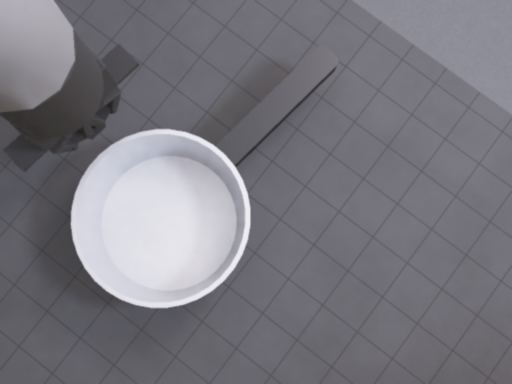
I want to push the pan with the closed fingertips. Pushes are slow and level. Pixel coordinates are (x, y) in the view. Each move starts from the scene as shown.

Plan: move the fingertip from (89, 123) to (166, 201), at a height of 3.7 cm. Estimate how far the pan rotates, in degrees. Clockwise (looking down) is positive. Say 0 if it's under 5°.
0

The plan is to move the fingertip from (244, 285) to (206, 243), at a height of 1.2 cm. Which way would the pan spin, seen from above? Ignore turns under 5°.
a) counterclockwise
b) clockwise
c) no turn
c
